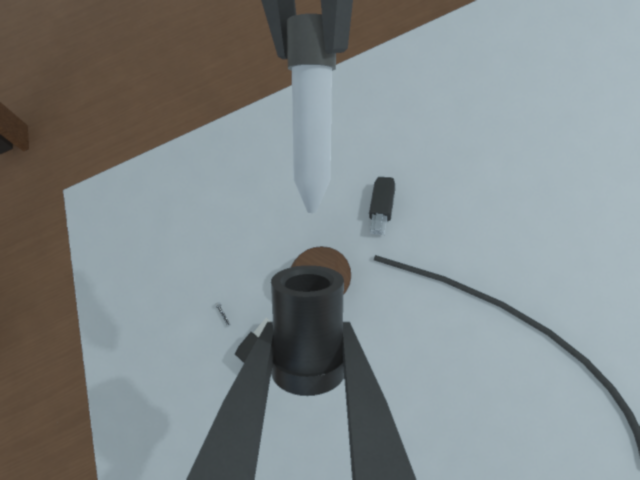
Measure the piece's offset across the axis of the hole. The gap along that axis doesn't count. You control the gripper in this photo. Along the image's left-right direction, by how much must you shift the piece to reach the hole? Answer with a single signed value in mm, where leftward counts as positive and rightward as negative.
+1.8 mm
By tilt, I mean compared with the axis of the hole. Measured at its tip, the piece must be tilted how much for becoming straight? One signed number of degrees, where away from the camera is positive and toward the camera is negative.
+3.6°
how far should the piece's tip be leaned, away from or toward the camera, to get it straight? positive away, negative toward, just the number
+3.6°
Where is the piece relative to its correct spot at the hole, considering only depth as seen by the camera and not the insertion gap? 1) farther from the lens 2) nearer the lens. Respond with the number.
1
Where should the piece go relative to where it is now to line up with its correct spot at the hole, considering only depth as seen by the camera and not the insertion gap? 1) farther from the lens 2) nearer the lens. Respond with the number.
2
